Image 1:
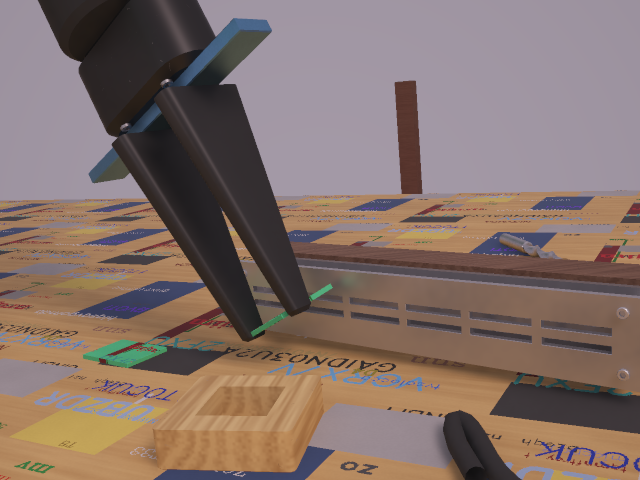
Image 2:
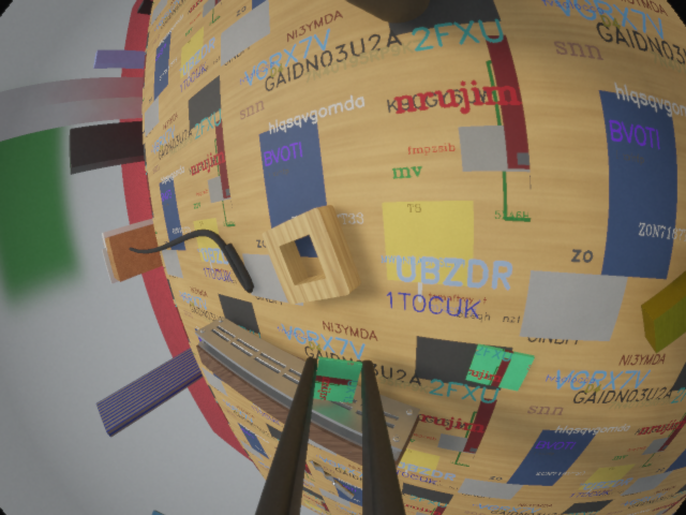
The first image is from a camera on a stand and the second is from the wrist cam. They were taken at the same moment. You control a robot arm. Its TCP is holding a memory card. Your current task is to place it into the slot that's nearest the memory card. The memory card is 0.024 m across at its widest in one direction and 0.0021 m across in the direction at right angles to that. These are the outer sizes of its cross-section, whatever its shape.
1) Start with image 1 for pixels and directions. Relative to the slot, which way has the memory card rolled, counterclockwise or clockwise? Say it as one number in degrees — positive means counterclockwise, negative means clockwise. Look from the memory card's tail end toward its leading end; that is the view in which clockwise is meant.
28.6
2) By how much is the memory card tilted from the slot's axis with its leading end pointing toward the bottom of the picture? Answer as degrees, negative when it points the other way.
-7.2
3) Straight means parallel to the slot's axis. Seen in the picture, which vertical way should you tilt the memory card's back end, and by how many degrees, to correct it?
Up, 7.2°
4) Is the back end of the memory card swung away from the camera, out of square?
Yes
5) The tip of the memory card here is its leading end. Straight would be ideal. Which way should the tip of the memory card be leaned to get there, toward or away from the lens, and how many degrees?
Away from the lens, 6.0°
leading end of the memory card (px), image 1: (315, 295)
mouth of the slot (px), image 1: (319, 296)
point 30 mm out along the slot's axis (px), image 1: (275, 315)
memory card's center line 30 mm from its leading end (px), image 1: (269, 323)
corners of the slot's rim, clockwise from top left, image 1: (298, 291), (341, 296), (342, 302), (298, 297)
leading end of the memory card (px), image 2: (332, 400)
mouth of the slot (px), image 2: (333, 400)
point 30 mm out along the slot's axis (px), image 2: (334, 368)
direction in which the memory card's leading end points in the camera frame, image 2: [-0.15, 0.95, 0.26]
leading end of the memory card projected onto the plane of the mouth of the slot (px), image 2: (332, 402)
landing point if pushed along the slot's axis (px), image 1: (319, 293)
